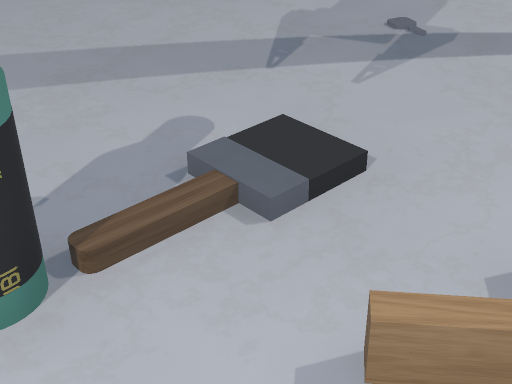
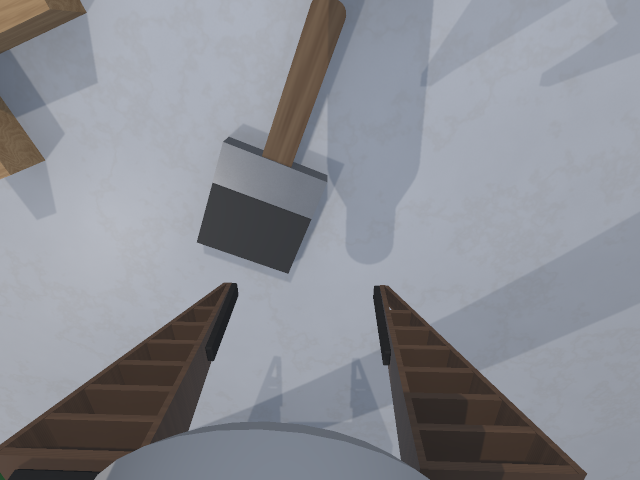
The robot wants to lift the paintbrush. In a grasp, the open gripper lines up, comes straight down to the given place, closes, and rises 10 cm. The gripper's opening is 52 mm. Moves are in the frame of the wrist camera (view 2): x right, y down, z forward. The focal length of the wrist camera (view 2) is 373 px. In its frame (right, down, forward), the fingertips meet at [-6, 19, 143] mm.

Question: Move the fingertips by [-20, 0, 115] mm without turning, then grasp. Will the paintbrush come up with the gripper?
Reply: No.

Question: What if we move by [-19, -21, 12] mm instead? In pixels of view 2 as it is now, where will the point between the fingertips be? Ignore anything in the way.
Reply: [260, 236]

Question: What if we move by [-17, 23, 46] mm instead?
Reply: [274, 324]

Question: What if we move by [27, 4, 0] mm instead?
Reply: [375, 299]

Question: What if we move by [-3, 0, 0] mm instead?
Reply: [296, 290]
